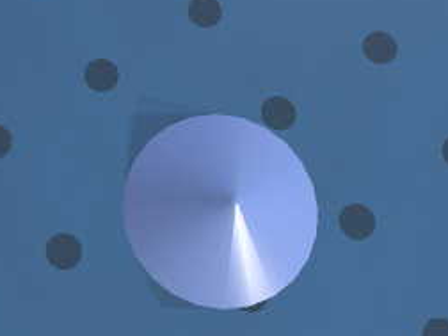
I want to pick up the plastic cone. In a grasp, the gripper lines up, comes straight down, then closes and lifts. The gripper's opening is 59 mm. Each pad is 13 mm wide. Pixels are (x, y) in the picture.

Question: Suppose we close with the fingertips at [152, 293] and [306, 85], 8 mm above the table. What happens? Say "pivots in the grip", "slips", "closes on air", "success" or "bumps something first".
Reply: slips
